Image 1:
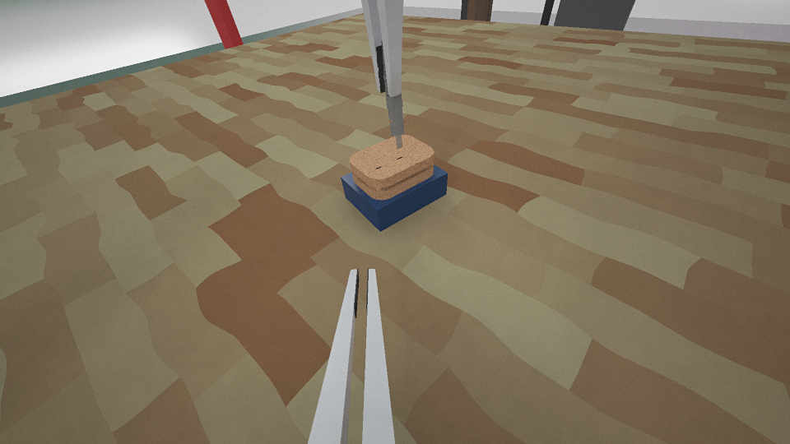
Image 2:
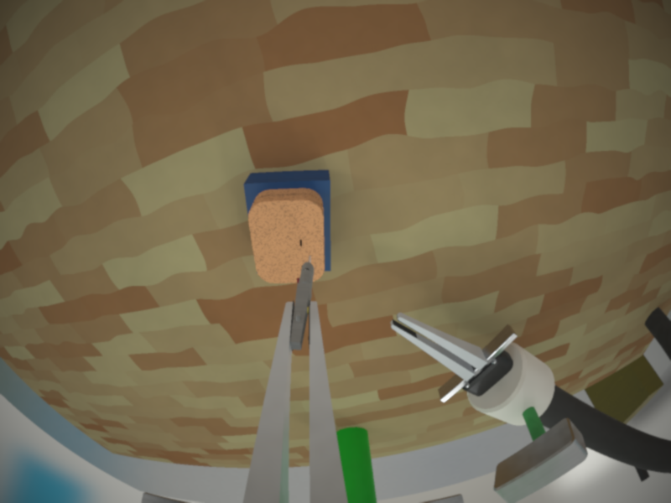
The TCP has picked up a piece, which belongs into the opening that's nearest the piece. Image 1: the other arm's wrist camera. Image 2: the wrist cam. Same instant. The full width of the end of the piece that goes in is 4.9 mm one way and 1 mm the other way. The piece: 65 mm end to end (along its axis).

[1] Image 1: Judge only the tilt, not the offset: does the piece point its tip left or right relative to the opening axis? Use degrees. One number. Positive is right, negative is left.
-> 3
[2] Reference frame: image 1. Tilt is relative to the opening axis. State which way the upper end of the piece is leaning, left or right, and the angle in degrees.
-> Left, 3 degrees
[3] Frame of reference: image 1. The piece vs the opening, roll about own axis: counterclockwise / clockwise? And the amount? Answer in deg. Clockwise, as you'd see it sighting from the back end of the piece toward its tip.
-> Hard to tell from this view: somewhere between 18° clockwise and 15° counterclockwise. I'd look again from closer, or from another side.
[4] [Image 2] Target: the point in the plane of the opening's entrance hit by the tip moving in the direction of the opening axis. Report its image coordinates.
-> (310, 247)
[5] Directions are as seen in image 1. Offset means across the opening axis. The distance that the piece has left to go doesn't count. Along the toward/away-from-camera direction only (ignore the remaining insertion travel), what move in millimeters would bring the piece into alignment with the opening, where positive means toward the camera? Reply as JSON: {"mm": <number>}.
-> {"mm": -6.4}
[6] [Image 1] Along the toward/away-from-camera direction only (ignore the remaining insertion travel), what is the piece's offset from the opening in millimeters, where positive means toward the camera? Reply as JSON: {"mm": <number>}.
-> {"mm": 6.4}
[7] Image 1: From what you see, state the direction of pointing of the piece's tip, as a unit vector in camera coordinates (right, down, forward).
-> [0.12, 0.75, 0.65]
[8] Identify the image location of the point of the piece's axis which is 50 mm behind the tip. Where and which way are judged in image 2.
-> (299, 321)
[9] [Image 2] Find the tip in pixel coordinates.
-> (309, 258)
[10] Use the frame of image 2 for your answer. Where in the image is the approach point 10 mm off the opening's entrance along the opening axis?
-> (300, 251)
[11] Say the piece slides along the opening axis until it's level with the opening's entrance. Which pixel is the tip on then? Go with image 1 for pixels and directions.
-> (400, 162)
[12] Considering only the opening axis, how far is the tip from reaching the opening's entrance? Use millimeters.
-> 11.9 mm
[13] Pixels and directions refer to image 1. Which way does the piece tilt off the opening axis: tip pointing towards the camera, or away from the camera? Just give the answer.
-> Towards
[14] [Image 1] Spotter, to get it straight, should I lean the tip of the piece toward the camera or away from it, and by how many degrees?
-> Away from the camera, 4°
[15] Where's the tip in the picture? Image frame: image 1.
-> (399, 148)
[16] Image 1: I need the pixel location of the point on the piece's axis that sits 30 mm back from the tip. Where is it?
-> (394, 104)
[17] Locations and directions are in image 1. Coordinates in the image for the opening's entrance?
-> (399, 158)
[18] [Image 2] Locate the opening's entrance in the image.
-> (300, 242)
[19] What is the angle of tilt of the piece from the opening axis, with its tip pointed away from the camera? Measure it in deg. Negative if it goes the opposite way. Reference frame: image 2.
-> 0
